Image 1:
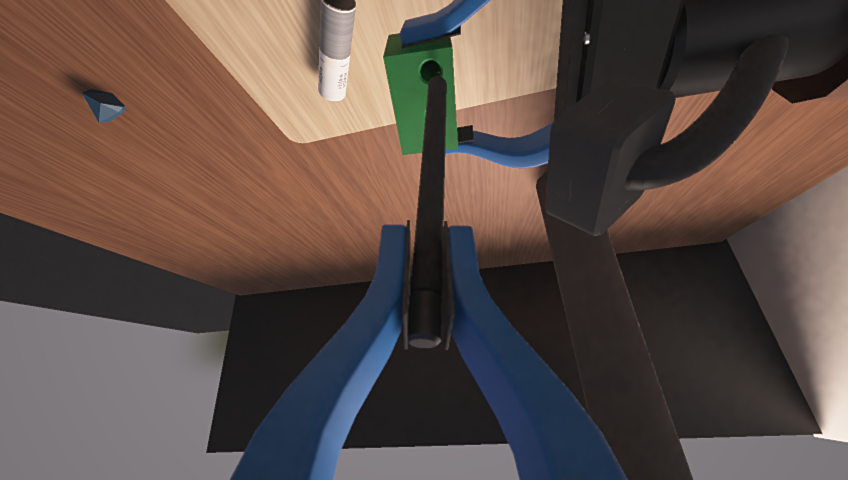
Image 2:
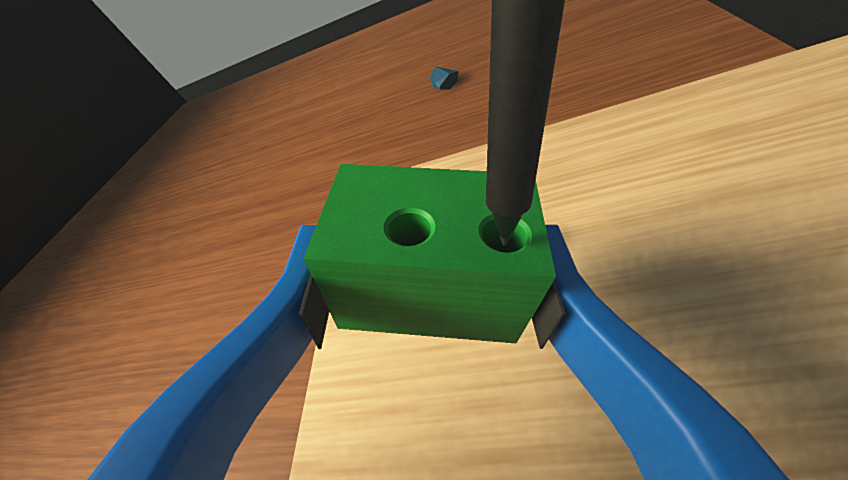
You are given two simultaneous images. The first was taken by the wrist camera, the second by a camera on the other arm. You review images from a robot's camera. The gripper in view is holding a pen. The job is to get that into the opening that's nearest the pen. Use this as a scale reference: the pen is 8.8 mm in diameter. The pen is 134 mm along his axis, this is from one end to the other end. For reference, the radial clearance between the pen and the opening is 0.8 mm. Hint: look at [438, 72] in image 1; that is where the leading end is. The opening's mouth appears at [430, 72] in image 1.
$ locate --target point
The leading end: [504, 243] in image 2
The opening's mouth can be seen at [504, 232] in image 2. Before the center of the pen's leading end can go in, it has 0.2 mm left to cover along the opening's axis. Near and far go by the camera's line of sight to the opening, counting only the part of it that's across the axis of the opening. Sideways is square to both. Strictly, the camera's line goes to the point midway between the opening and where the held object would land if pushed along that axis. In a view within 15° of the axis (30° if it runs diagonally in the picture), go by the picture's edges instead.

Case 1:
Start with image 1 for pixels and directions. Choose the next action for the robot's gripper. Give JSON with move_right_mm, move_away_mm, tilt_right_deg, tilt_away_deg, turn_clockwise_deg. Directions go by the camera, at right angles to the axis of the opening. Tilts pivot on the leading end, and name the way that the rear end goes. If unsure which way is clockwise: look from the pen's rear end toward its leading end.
{"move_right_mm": -3.7, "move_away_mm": -0.3, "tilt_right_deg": 4, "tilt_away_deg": -7, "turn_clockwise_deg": 0}
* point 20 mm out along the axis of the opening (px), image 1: [431, 88]
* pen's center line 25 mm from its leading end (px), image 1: [436, 100]
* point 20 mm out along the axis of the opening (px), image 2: [526, 162]
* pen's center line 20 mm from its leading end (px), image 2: [511, 168]
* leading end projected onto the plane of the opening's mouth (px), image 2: [504, 244]
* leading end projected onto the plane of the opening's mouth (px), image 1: [438, 72]
